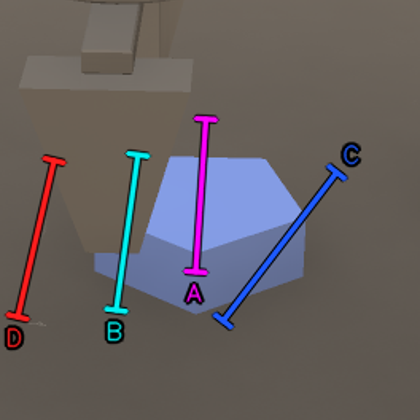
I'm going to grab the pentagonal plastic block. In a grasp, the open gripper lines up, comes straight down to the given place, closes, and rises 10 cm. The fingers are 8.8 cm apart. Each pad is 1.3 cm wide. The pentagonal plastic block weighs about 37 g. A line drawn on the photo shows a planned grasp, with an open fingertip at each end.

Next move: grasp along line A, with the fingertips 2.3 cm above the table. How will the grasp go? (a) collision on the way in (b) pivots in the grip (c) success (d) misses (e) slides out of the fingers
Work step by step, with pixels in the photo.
Open fingertips: (195, 271) and (205, 119)
Way in: clear.
Between the pads: nothing. They close 0.4 cm short of it.
Answer: d
